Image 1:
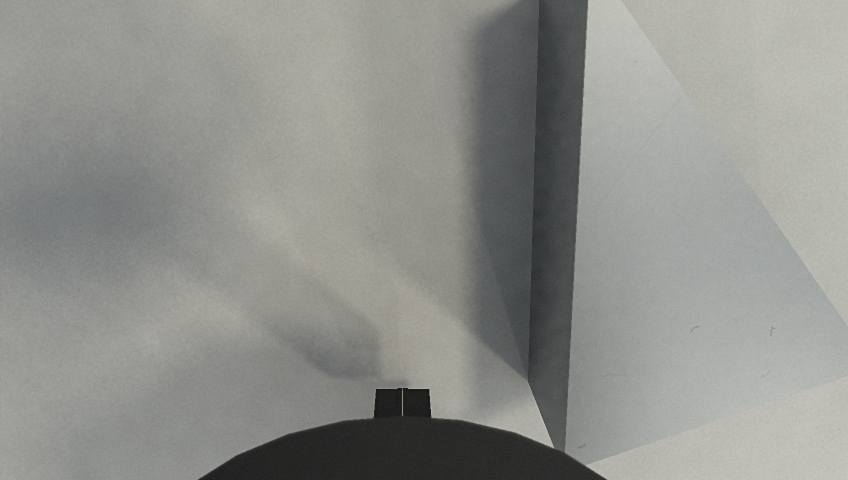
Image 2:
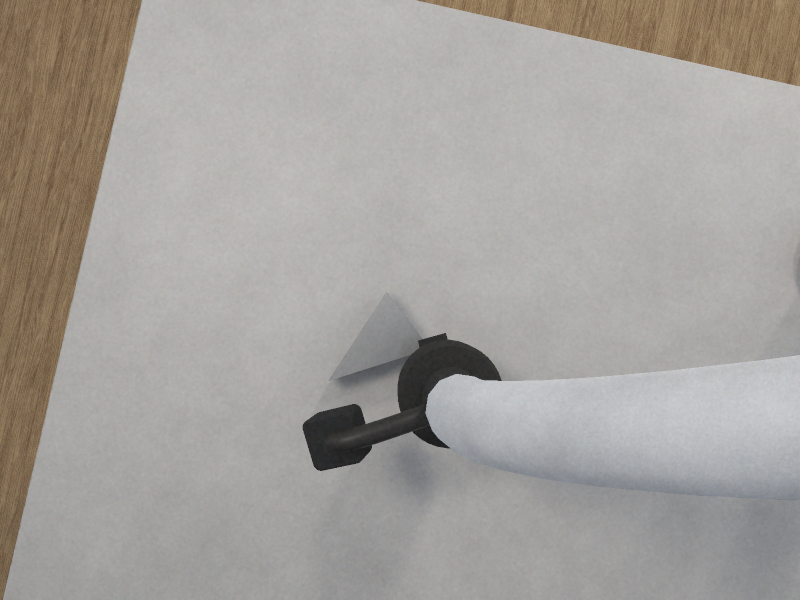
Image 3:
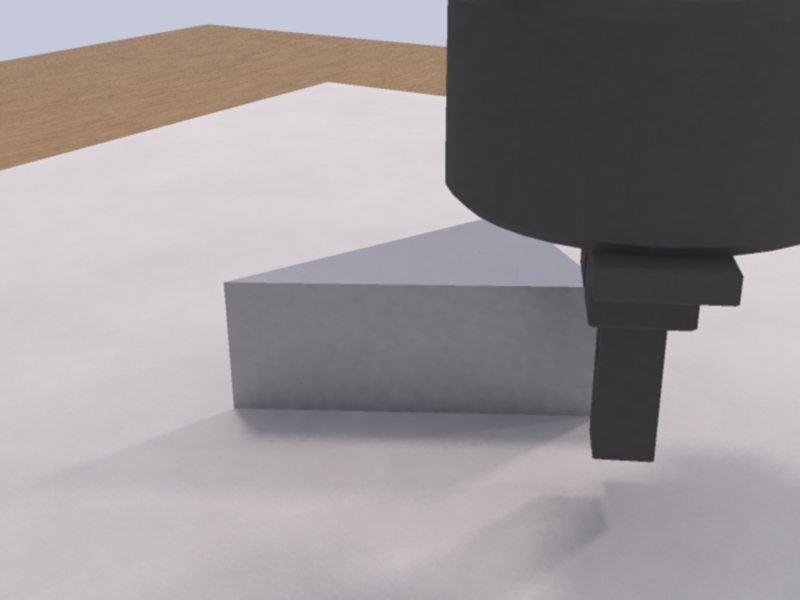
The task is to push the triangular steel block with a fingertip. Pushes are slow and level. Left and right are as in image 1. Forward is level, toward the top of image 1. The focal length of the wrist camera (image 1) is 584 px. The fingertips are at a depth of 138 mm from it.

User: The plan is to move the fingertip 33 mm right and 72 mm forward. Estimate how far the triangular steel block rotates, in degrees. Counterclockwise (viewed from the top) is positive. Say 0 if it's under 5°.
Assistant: -16
